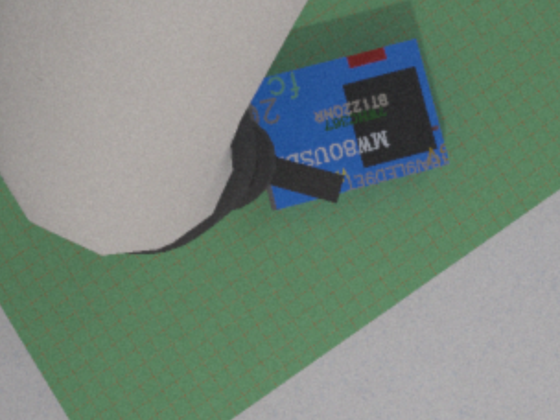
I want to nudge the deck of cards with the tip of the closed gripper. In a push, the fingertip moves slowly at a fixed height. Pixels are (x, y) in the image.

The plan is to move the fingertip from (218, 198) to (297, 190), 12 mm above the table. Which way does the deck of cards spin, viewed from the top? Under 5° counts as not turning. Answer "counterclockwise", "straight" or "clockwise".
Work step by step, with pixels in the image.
In the image, it goes mostly right.
The center of mass is at (344, 123).
The push's line passes below the center of mass.
Pushing right, below the center of mass, turns it counterclockwise.
Answer: counterclockwise
